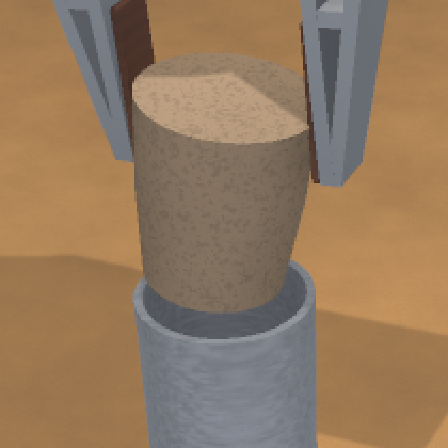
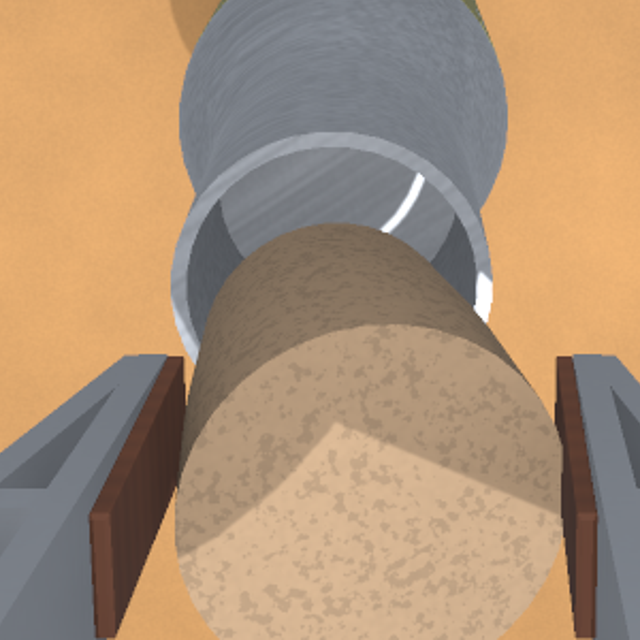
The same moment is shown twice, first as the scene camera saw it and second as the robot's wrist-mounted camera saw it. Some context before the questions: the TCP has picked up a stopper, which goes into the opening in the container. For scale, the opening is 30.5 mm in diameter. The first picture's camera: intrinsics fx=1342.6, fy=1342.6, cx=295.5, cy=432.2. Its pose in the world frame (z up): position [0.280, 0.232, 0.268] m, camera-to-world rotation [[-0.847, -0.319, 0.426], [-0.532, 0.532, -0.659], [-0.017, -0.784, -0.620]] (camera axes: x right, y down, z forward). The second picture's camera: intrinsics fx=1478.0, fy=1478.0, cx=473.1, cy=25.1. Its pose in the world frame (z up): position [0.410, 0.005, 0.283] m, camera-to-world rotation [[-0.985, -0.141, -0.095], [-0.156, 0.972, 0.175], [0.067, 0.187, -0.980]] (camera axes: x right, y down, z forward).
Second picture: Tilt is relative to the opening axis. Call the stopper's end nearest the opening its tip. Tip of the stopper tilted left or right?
Left

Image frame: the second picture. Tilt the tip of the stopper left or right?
Right

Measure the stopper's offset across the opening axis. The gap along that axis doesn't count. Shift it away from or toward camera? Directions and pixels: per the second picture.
Toward

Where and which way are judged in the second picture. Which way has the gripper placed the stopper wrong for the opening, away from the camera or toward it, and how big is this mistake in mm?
Away from the camera, 4 mm.

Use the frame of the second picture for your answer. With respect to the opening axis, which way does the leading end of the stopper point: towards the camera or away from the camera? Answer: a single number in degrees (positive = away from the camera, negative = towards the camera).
1
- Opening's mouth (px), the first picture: (224, 292)
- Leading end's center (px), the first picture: (214, 270)
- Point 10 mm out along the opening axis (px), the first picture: (221, 245)
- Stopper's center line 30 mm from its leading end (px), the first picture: (226, 120)
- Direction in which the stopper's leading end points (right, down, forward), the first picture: [-0.10, 0.75, 0.65]
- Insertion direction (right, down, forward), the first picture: [0.02, 0.78, 0.62]
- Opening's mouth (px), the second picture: (332, 286)
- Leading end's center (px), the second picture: (331, 344)
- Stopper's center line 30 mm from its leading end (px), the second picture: (369, 485)
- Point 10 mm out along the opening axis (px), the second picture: (330, 323)
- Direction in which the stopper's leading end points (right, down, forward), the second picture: [-0.20, -0.18, 0.96]
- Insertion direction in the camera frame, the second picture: [-0.07, -0.19, 0.98]
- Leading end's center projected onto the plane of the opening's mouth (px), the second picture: (333, 319)
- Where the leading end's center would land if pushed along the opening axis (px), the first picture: (216, 302)

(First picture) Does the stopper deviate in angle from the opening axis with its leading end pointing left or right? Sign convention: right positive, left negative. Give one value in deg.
-7

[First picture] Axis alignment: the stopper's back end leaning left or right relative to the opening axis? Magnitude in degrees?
Right, 7°
